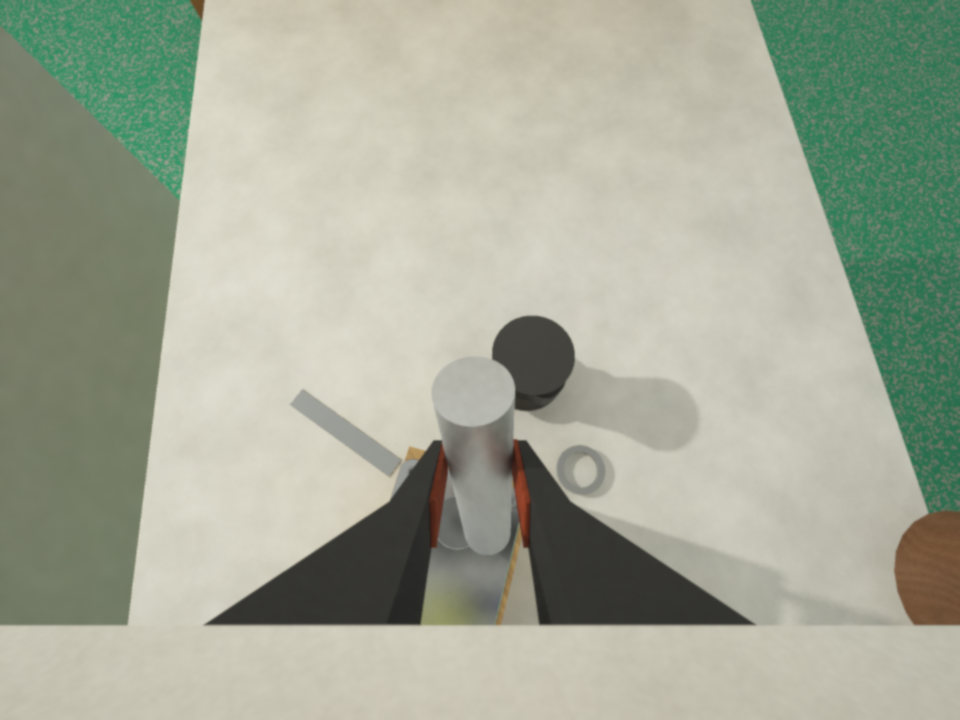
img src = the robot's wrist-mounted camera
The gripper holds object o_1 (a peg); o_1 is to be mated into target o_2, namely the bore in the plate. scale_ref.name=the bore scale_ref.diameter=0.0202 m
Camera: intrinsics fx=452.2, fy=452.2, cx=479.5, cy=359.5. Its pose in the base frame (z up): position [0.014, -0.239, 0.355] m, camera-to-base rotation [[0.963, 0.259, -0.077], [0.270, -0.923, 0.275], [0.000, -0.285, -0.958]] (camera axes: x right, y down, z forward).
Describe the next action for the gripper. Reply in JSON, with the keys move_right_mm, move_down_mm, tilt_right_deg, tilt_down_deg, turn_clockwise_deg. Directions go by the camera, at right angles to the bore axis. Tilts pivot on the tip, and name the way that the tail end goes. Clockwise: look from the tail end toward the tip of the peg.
{"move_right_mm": -12.0, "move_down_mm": -2.8, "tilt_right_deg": 3, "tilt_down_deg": 21, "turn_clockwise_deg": 0}
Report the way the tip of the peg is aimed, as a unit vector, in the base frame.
[0.14, -0.33, -0.93]
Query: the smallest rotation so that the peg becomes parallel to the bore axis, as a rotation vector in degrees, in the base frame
[19, 8, 0]
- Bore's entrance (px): (457, 522)
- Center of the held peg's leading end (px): (487, 530)
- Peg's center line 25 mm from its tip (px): (485, 509)
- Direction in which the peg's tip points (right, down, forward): [0.04, 0.61, 0.79]
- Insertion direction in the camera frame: [0.00, 0.29, 0.96]
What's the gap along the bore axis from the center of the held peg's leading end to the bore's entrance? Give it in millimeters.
Hard to tell when looking along the axis: roughly 0 to 17 mm. A side view would settle it.
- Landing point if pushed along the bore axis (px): (487, 529)
